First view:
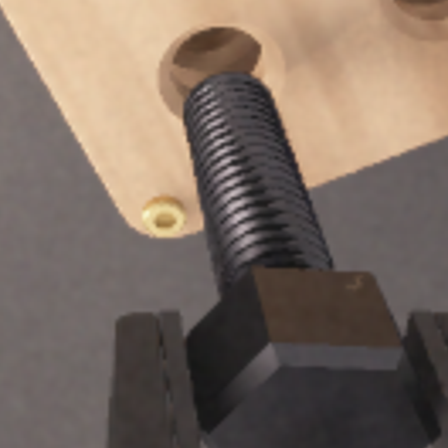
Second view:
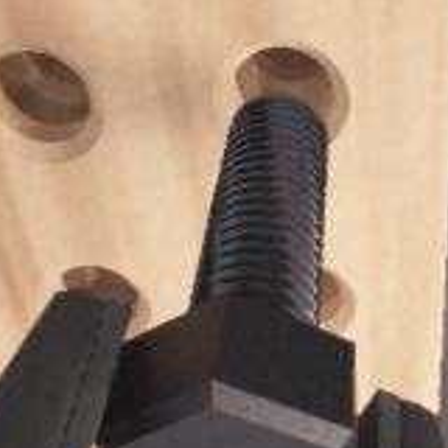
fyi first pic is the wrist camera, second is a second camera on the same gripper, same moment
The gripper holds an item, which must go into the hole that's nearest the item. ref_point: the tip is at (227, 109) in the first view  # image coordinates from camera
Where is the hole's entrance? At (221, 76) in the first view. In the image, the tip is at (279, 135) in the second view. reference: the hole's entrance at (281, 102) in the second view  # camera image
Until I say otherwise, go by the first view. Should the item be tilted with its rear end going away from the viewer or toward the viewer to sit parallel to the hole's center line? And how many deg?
0°
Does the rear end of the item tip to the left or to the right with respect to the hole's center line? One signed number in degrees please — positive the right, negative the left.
0
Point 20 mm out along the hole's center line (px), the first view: (246, 166)
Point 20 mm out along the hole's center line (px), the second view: (268, 195)
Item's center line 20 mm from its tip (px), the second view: (264, 239)
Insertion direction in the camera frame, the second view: [0.01, -0.65, 0.76]
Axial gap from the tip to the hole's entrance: 8 mm
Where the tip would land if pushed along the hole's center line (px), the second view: (283, 102)
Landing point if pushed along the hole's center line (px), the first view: (218, 77)
